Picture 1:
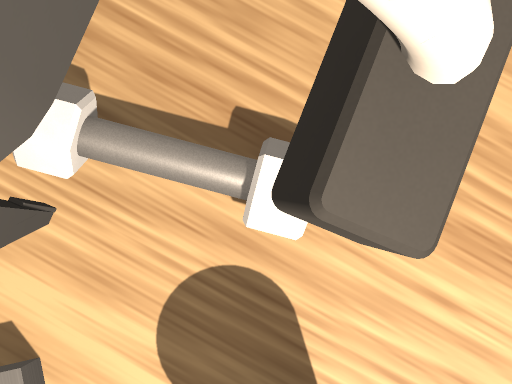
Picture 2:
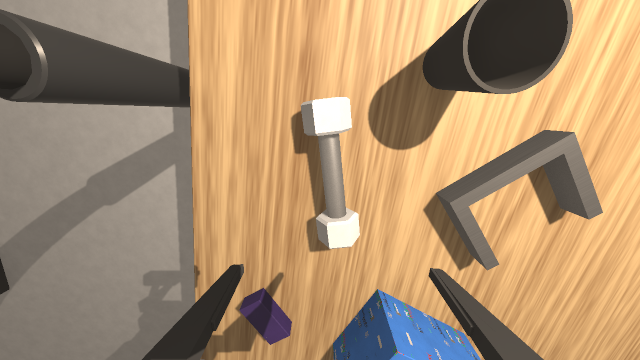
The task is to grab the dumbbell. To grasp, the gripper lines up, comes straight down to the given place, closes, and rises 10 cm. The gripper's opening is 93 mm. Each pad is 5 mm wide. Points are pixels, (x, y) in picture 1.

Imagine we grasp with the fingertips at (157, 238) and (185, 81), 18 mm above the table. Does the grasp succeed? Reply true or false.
true
